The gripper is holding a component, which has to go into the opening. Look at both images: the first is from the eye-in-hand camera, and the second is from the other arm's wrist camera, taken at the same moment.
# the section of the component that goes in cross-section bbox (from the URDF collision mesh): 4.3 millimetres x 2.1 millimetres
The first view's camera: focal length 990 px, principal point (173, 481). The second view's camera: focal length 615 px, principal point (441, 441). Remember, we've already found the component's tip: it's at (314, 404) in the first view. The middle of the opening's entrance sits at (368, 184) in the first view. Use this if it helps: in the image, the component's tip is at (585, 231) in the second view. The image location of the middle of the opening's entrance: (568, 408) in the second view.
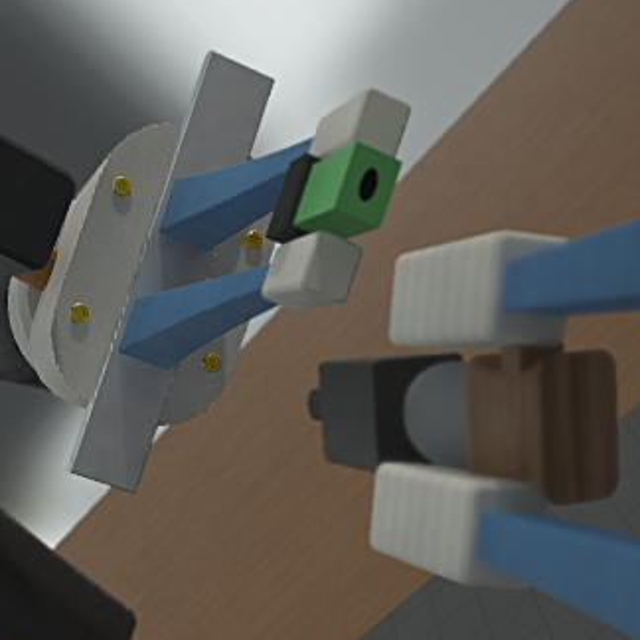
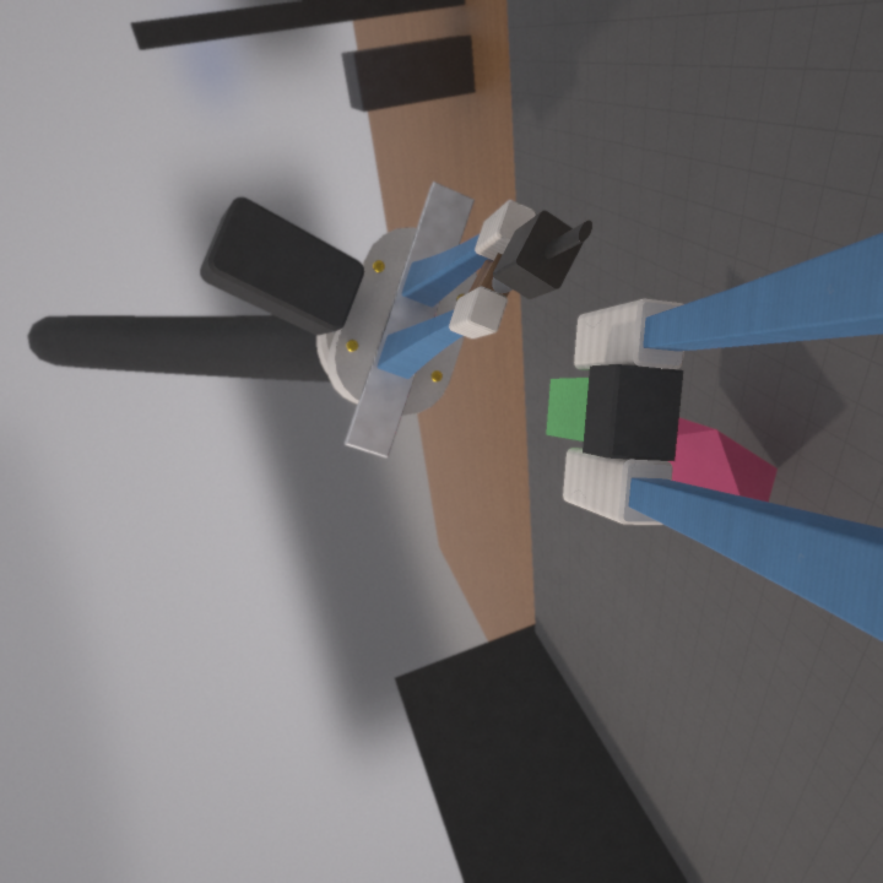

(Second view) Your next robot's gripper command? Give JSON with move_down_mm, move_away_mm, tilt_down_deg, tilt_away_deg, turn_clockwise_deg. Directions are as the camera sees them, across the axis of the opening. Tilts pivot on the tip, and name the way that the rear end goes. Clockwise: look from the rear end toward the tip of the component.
{"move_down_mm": 28.8, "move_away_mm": -11.1, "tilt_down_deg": 0, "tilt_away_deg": -1, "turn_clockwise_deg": 24}
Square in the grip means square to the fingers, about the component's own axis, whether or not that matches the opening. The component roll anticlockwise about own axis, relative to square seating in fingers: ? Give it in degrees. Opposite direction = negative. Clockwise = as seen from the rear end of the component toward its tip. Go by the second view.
9.2
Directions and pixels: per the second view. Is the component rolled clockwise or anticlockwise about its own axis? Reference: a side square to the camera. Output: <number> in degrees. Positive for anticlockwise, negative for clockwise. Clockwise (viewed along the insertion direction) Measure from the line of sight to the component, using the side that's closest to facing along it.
-32.7
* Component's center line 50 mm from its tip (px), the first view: (535, 423)
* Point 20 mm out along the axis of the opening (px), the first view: (440, 152)
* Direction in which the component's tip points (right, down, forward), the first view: [-0.25, -0.11, 0.96]
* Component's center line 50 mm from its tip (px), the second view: (494, 280)
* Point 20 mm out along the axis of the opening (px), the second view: (524, 405)
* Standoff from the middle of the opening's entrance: 3 mm
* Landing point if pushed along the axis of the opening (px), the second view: (593, 227)
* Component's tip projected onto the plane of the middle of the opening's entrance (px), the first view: (307, 403)
